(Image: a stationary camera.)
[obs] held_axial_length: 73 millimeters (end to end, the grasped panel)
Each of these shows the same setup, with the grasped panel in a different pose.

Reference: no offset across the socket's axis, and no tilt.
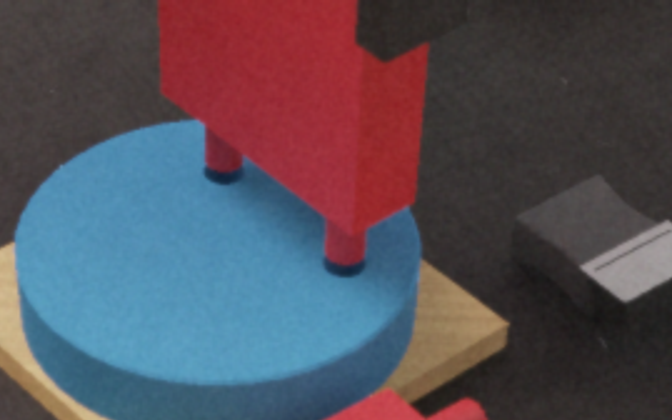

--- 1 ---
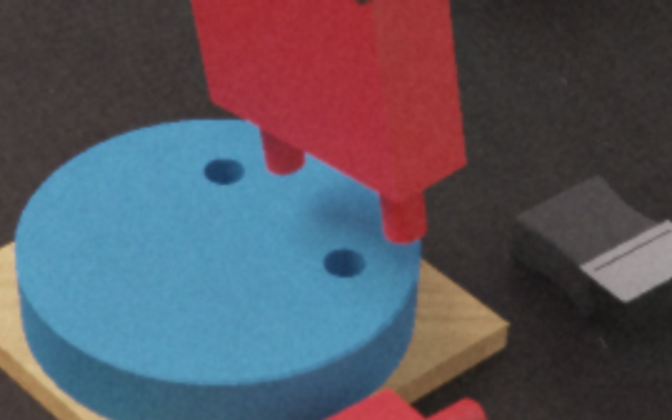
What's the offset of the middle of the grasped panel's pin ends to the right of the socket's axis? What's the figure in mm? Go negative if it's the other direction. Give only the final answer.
12
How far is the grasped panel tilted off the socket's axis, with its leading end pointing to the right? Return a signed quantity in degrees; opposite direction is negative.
10
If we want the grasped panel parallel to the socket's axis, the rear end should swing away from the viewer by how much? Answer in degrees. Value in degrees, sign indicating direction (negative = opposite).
-6
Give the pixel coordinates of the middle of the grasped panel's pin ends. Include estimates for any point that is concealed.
(344, 199)

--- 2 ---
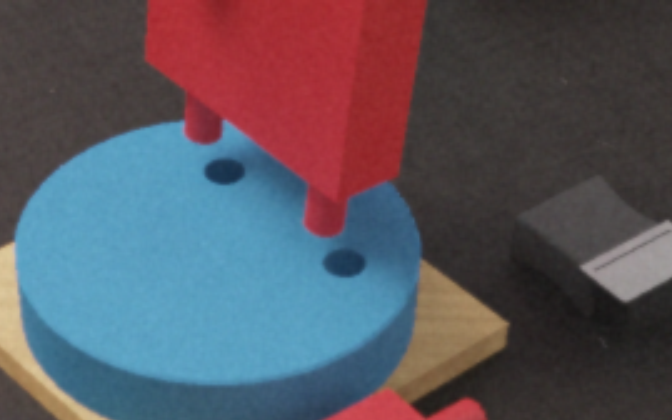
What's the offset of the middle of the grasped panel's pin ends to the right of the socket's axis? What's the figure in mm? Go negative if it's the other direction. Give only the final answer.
-4
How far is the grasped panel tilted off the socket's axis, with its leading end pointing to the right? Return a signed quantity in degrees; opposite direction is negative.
-4
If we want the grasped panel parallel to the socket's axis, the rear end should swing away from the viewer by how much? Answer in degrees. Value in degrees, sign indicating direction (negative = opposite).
-3
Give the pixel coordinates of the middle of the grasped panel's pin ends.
(262, 180)

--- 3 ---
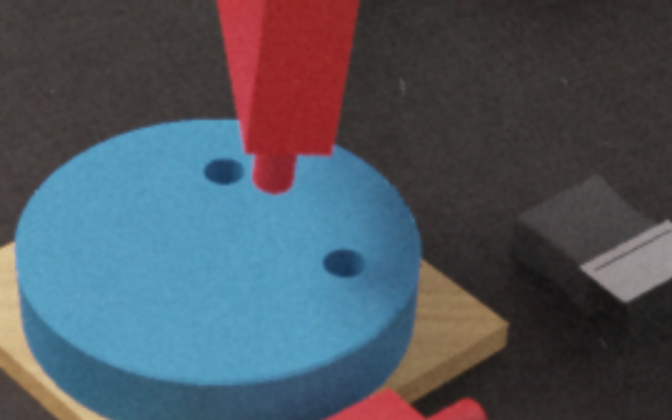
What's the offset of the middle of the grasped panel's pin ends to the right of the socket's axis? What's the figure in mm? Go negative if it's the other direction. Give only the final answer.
-5
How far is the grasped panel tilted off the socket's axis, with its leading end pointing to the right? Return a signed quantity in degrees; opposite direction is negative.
-6
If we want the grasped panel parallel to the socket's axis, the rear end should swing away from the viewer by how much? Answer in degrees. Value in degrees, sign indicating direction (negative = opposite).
1
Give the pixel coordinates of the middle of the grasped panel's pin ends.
(260, 119)
